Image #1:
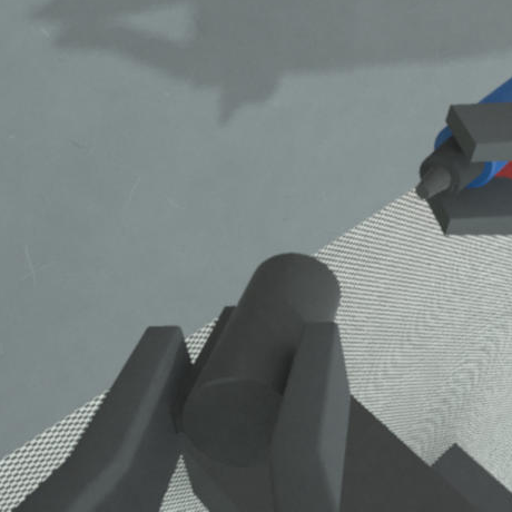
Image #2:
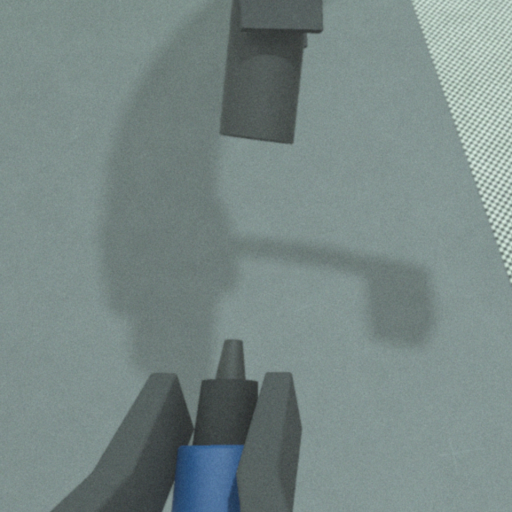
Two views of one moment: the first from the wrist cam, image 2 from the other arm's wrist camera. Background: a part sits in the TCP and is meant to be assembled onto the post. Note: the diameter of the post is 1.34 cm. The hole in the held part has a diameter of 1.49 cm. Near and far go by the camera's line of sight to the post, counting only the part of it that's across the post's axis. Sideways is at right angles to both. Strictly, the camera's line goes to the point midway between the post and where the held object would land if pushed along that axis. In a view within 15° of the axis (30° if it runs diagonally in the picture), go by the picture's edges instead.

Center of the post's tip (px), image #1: (422, 191)
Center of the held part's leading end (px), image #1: (296, 291)
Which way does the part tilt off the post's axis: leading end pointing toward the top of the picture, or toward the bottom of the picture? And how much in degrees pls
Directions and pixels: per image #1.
16° up
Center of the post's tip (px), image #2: (233, 340)
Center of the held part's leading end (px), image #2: (256, 139)
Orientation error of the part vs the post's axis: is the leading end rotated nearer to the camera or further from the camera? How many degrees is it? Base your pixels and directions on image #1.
18° further
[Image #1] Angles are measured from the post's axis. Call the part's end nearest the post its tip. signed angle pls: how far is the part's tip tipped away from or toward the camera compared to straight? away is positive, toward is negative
+18°
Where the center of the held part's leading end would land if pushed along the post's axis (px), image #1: (421, 186)
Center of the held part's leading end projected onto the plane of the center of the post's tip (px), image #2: (240, 341)
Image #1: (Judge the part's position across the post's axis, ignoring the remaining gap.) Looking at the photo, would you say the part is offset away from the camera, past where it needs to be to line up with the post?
No
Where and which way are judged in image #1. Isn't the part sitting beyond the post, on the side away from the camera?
No
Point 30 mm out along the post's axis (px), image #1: (354, 249)
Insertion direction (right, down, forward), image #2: [0.01, 0.95, -0.30]
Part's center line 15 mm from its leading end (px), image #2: (262, 78)
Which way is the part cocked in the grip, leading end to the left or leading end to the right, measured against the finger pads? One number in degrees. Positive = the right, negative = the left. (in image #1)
0
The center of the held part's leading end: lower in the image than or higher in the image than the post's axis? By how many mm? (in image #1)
1.2 mm higher
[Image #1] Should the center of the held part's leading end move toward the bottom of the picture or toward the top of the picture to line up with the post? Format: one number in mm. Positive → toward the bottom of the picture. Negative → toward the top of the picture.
1.2
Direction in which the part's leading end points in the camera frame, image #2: [-0.12, 0.99, 0.09]
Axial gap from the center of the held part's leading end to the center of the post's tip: 50.0 mm
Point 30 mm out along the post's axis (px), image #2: (243, 214)
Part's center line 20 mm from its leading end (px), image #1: (268, 354)
